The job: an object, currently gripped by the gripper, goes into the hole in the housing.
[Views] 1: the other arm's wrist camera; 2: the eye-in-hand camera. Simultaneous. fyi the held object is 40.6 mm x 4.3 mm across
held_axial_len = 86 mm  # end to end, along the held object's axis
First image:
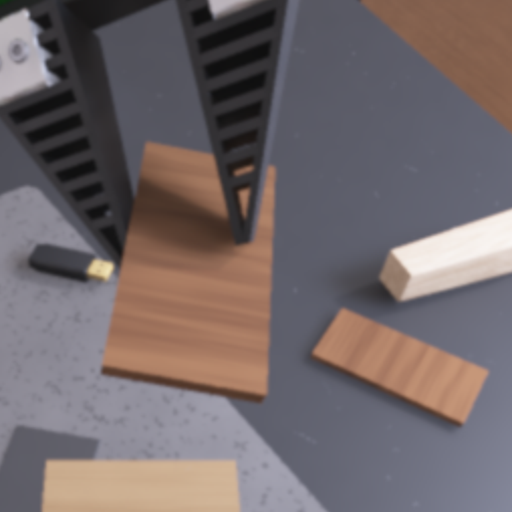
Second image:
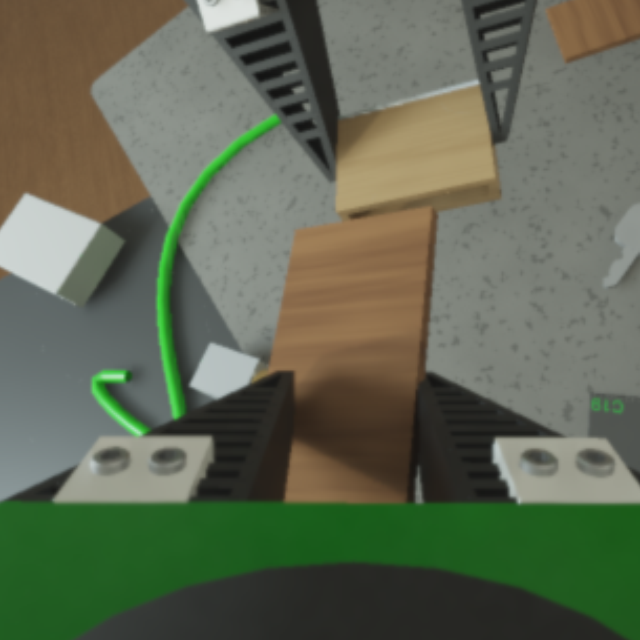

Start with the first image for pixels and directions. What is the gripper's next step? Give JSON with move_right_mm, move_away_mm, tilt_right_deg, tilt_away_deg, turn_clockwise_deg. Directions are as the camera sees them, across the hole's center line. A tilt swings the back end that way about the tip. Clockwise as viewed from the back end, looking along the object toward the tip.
{"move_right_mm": -10.9, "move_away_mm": 17.4, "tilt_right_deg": -7, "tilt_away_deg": 0, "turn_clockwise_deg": 7}
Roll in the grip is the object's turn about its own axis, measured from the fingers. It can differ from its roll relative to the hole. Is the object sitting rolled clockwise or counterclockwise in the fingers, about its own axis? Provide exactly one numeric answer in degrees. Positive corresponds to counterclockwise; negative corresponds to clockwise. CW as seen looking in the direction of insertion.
+28.6
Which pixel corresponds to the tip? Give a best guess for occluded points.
[183, 385]
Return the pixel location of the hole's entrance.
[141, 470]
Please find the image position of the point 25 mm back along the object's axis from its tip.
[192, 307]
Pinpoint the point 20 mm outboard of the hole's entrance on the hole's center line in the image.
[141, 405]
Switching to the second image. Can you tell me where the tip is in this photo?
[363, 222]
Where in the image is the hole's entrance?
[417, 205]
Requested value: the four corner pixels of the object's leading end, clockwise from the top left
[295, 229], [431, 205], [438, 214], [303, 236]
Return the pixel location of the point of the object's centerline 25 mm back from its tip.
[351, 308]
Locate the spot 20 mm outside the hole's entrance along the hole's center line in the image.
[420, 265]
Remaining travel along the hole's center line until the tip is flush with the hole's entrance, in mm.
14 mm
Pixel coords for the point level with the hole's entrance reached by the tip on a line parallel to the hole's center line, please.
[363, 178]
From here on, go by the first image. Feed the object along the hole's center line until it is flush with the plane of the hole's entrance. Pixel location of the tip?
[185, 435]
